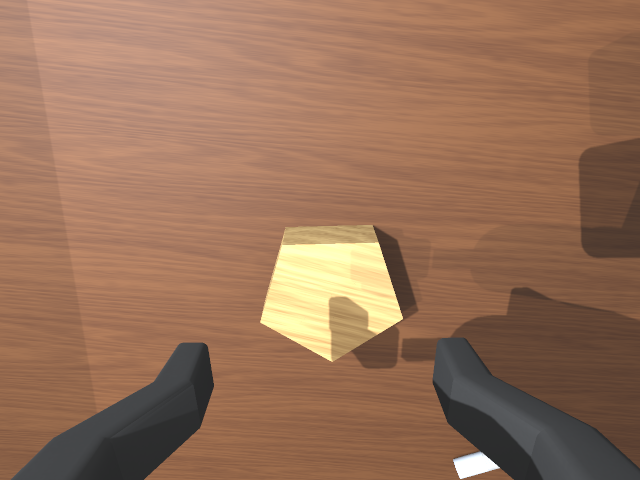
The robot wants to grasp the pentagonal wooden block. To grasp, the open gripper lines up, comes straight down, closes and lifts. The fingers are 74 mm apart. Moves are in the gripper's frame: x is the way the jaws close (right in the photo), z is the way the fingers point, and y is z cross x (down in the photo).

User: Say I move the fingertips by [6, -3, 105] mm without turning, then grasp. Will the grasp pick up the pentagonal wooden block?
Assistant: Yes.

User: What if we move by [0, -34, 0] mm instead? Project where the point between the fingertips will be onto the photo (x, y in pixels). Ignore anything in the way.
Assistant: [321, 273]

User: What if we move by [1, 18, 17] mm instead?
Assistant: [325, 372]
